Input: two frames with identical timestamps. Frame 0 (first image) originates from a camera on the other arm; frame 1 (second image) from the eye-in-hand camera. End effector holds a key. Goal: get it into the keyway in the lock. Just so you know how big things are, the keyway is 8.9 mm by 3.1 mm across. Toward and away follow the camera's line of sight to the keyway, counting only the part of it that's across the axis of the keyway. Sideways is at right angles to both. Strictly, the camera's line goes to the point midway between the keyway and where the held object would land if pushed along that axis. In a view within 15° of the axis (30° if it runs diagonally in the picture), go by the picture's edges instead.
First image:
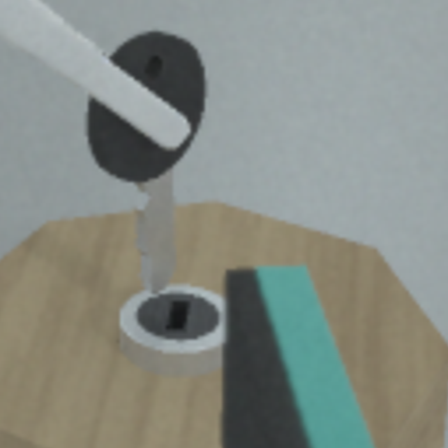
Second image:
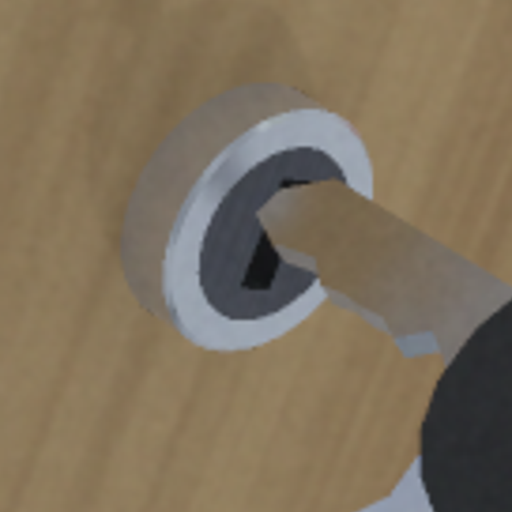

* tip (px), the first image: (155, 289)
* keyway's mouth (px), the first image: (178, 316)
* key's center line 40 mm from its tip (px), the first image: (146, 74)
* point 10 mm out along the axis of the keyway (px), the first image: (179, 265)
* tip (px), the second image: (275, 211)
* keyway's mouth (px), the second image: (275, 234)
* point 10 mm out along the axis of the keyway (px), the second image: (366, 295)
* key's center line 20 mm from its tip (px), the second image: (463, 331)
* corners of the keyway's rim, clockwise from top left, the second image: (282, 178), (311, 181), (268, 289), (239, 288)
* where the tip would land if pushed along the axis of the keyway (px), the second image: (248, 194)
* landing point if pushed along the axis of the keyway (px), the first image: (155, 303)
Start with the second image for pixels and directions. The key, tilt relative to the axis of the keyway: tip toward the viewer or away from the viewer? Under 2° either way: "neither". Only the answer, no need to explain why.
away
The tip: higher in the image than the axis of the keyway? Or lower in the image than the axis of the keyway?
higher
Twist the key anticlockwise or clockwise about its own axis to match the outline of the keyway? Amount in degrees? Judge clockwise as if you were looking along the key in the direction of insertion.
anticlockwise, 36°
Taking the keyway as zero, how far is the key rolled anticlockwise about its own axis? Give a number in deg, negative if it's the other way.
-36
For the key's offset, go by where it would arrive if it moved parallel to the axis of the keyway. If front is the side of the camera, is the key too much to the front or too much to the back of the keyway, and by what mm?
Too much to the front, 5.0 mm.
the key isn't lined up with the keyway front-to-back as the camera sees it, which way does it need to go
back, away from the camera
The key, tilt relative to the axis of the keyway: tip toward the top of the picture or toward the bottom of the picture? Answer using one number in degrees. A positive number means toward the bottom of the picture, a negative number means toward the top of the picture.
1
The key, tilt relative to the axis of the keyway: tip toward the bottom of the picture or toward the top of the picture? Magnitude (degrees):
down, 1°
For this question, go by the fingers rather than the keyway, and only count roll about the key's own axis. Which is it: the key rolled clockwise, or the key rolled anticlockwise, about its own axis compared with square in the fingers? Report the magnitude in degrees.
anticlockwise, 24°
